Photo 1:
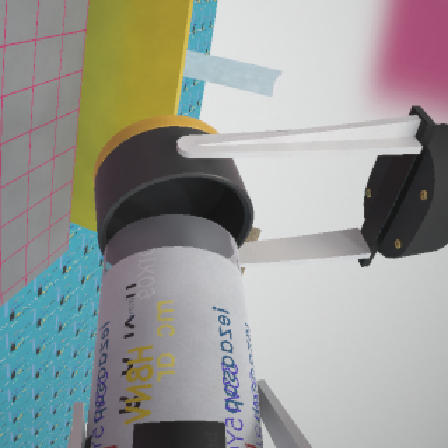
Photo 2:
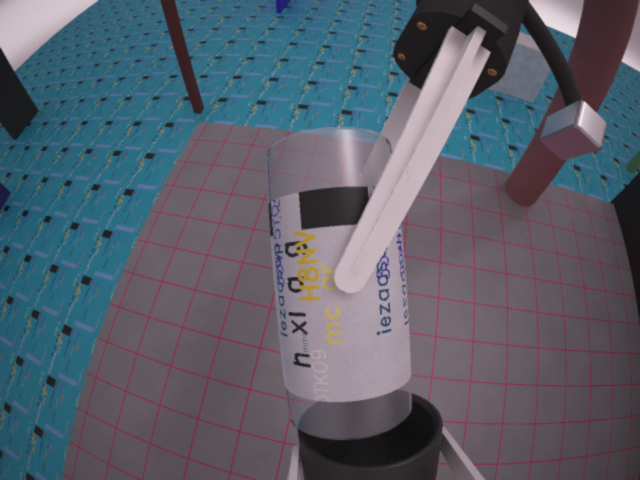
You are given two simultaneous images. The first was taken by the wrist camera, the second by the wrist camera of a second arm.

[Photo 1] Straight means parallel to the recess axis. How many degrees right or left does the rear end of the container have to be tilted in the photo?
8° right.
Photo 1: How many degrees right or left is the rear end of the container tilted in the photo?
8° left.
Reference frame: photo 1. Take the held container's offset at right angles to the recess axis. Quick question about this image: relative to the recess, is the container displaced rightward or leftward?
It's displaced leftward.
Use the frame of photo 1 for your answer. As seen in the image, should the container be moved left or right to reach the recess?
Right
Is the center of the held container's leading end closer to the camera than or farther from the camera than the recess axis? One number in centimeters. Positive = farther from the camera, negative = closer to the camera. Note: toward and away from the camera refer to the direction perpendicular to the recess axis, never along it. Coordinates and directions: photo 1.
0.8
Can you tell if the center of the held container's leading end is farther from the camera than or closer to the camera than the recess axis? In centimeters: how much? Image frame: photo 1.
Farther, 0.8 cm
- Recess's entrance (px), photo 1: [177, 233]
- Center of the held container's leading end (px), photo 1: [170, 256]
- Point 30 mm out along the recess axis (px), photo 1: [190, 289]
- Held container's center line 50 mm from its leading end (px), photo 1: [173, 358]
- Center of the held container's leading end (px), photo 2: [349, 411]
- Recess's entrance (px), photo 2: [370, 421]
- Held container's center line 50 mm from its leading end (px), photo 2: [342, 310]
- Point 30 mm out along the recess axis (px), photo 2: [368, 367]
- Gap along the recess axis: 0.5 cm
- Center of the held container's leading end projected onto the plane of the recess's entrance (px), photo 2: [350, 420]
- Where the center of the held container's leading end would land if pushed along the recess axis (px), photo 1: [169, 248]
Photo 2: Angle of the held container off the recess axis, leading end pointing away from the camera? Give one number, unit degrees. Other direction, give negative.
-8
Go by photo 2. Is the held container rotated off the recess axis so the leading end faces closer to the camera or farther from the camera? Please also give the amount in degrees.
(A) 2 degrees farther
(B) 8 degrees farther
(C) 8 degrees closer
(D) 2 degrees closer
C
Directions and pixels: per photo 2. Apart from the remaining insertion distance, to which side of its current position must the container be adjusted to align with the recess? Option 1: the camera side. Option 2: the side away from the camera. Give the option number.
1
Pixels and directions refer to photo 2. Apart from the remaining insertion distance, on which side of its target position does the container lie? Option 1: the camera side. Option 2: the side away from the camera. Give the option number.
2
